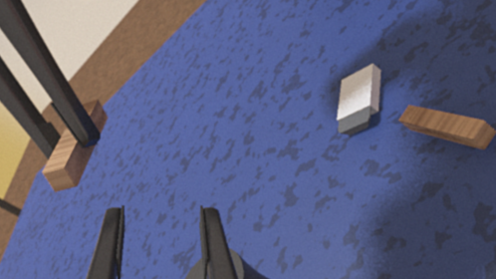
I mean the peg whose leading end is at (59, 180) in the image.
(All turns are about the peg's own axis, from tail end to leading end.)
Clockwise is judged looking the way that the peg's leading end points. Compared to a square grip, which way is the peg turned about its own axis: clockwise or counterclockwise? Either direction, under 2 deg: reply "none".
Counterclockwise
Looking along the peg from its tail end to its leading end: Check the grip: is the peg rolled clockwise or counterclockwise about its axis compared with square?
Counterclockwise
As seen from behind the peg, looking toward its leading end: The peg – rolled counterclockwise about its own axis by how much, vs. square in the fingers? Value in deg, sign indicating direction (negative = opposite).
31
